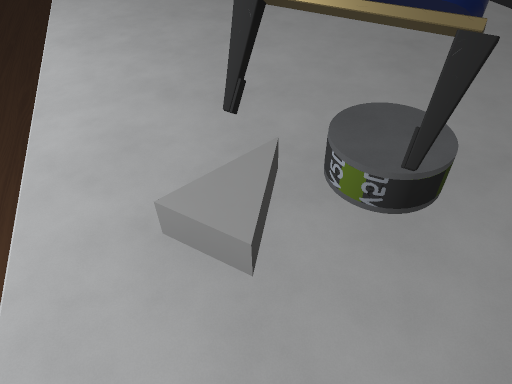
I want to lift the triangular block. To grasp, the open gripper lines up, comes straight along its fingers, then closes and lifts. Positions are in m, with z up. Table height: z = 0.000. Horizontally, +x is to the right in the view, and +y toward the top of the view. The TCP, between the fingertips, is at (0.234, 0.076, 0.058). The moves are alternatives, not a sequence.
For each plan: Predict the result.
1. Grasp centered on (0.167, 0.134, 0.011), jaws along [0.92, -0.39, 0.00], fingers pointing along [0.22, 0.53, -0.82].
A finger hits the triangular block on the way in.
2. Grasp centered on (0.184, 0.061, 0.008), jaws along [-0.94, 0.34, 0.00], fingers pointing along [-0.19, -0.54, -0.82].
It's held firmly, and lifts cleanly.
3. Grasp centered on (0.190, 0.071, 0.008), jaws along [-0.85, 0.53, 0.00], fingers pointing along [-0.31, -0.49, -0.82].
It's held firmly, and lifts cleanly.
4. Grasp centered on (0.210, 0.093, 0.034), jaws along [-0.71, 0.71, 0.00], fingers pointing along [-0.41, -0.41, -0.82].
The fingers miss it, and close on air.
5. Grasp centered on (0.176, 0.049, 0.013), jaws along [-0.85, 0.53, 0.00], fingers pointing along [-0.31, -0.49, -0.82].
It's held firmly, and lifts cleanly.
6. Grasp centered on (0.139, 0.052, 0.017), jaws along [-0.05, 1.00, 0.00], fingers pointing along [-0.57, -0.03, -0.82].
It slips out of the fingers as they lift.
